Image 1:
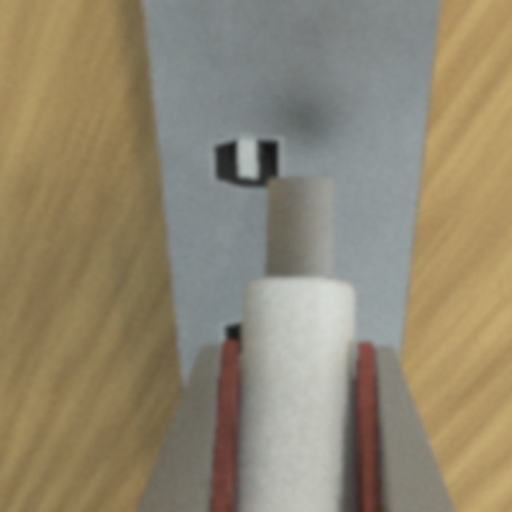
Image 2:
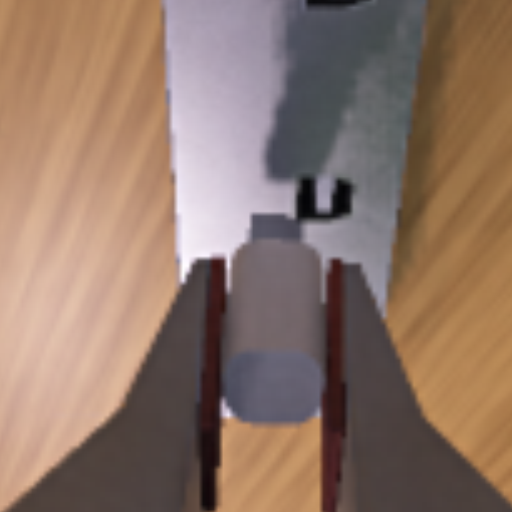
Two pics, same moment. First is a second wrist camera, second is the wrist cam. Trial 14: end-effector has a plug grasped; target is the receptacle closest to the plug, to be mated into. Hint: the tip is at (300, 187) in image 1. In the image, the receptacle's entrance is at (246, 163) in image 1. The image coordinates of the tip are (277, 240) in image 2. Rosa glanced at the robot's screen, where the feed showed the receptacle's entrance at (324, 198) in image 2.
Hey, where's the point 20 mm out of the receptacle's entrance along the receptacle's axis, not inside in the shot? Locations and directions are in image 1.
(232, 299)
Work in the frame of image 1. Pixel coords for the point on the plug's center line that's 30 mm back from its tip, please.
(296, 465)
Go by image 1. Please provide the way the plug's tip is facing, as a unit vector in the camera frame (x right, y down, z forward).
[0.01, -0.87, 0.49]
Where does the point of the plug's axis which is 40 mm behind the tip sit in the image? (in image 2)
(273, 380)
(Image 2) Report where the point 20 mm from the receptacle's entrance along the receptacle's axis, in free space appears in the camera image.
(330, 303)
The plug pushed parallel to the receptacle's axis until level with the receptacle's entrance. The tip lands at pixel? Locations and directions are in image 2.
(276, 211)
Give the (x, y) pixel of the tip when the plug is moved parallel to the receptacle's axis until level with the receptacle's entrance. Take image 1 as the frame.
(302, 151)
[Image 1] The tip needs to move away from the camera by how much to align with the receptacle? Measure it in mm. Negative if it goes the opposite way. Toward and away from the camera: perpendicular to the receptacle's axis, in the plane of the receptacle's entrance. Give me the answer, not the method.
3
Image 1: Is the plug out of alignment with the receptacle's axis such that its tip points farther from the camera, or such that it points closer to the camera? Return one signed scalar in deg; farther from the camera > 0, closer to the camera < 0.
-22
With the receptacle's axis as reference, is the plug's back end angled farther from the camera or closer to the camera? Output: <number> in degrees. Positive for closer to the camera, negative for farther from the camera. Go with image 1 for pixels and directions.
-22
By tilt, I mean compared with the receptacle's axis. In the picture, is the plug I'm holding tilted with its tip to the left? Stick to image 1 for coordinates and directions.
Yes
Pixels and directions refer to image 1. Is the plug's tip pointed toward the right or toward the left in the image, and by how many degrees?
Toward the left, 3°
